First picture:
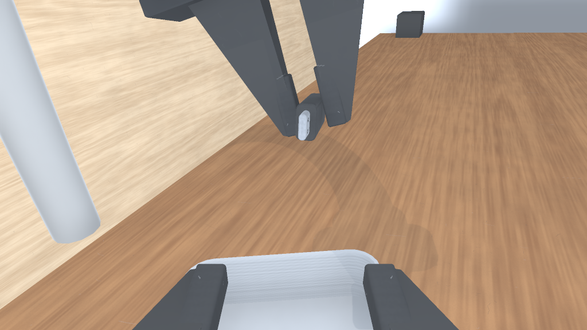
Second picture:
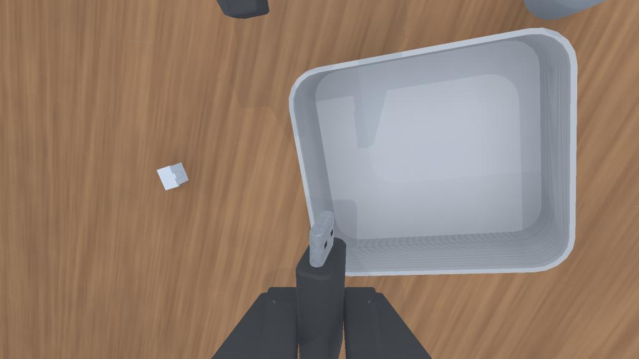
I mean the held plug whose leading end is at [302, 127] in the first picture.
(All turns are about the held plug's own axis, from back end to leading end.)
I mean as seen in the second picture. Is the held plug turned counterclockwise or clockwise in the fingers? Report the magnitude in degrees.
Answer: Clockwise, 18 degrees
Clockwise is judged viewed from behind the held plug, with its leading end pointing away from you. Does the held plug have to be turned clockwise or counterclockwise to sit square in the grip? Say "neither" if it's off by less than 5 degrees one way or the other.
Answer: Clockwise
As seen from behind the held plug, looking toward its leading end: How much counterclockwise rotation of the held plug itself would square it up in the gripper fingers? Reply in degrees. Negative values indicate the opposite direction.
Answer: -18
